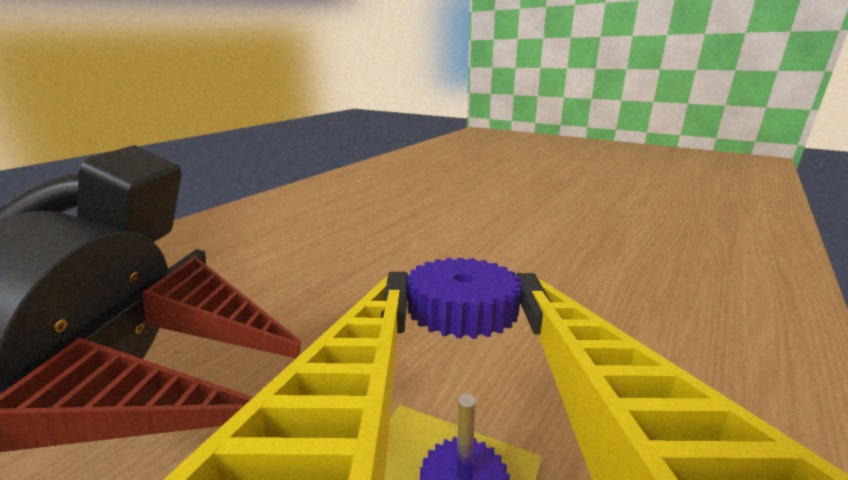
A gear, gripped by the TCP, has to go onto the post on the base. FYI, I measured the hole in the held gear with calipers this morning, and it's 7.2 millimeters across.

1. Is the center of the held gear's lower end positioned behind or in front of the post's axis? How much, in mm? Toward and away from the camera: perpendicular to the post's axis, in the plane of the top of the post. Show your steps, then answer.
Lower end at [462, 308], post at [467, 400]
Gap along the axis ≈ 41.6 mm
Pushed straight on, it lands at [460, 393]
Its miss has a component of 5.9 px away from the viewer
Scale that way ≈ 1.9 px/mm
Offset = 5.9 / 1.9 = 3.1 mm
=> behind, 3.1 mm
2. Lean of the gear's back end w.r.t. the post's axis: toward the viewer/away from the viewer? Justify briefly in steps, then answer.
Lower end at [462, 308]
10 mm back along its center line: [463, 283]
If it were straight, that would be at [463, 285]
The difference has a component of 1.6 px away from the viewer
At about 1.47 px/mm, that's 1.6 / 1.47 = 1.1 mm
Its back end leans asin(1.1 / 10) = 6° that way, so its lower end points toward the viewer
=> away
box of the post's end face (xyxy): [458, 393, 475, 406]
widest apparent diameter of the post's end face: 17 px
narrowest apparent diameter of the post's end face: 13 px
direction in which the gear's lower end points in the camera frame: [-0.01, 0.95, 0.33]
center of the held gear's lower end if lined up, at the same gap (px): [470, 313]
